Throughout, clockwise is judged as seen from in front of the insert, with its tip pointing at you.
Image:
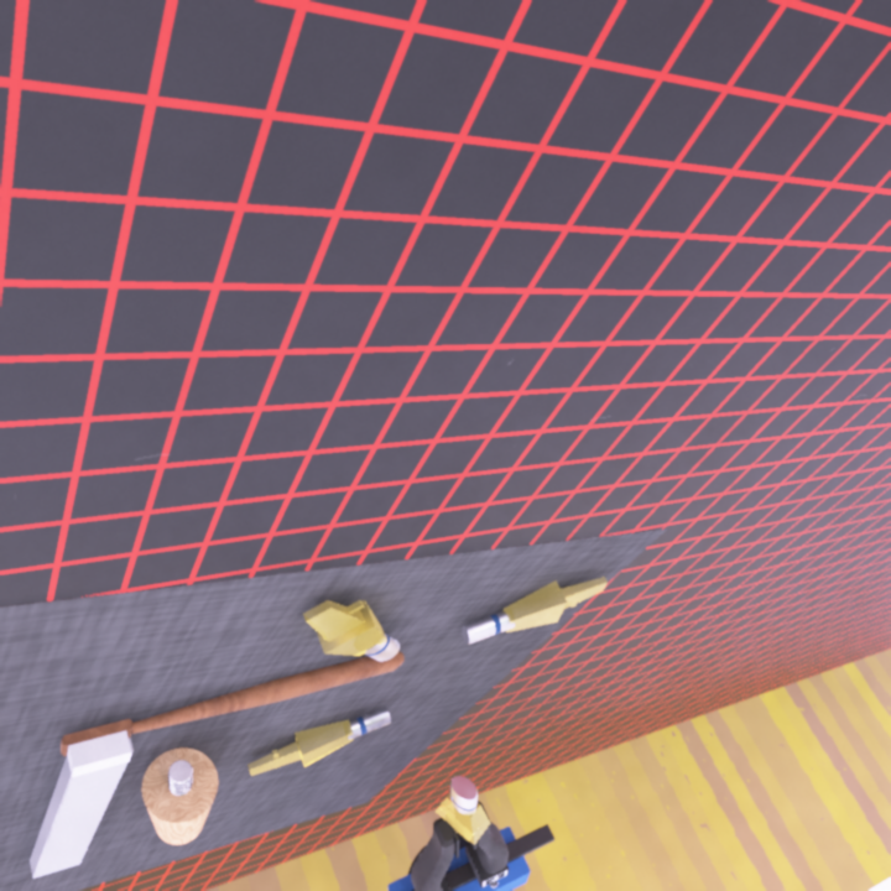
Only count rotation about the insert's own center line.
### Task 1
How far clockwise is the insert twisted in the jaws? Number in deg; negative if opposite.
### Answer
-27
